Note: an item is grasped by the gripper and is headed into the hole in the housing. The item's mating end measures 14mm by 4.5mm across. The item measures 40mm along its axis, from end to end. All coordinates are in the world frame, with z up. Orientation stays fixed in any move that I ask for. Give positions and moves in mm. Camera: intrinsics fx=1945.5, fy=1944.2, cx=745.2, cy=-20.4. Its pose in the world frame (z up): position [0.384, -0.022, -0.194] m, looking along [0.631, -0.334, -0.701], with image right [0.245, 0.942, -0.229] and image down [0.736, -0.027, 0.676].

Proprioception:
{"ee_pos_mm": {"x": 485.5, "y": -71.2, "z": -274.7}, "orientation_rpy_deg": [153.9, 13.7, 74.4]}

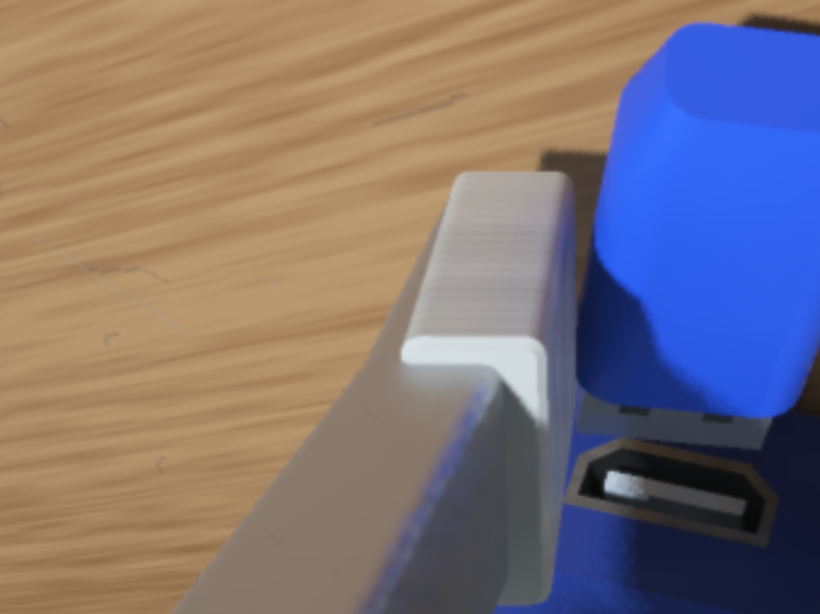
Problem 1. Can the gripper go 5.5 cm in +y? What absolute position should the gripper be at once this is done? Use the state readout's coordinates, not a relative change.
{"x": 485.5, "y": -16.2, "z": -274.7}

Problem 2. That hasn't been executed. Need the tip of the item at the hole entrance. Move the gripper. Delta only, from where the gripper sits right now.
{"x": 8.8, "y": -1.9, "z": 0.5}
